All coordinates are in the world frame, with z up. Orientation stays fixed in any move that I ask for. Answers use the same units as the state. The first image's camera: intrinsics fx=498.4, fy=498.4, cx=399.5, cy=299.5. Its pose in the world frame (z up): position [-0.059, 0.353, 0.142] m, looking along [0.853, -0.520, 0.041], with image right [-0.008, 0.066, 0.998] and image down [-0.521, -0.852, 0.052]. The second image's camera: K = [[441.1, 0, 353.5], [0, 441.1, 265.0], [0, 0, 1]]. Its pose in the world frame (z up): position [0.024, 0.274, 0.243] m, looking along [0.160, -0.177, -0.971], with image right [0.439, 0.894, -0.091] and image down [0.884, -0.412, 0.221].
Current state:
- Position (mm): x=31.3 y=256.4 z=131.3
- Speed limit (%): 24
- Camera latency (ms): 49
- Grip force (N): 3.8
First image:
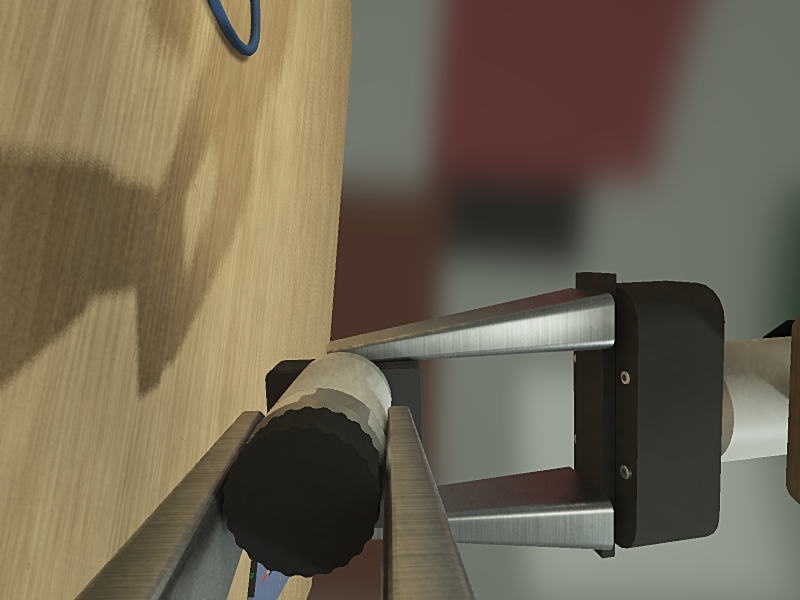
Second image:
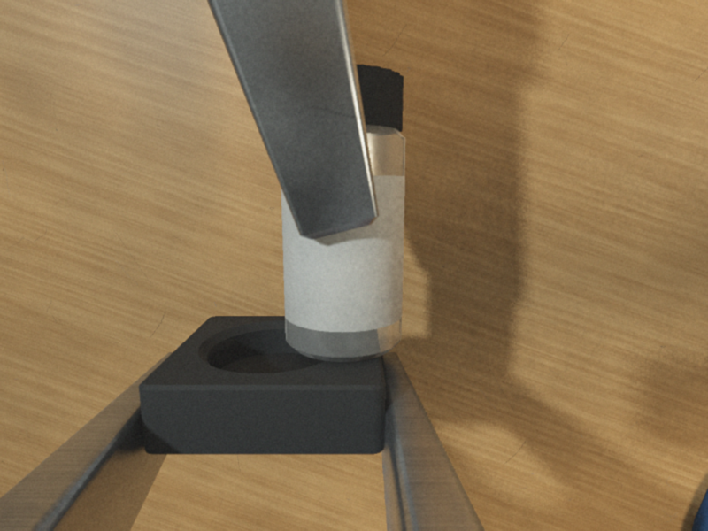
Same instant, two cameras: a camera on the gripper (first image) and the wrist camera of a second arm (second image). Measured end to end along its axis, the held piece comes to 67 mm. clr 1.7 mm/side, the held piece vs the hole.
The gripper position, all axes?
x=31.3 y=256.4 z=131.3
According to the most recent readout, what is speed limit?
24%
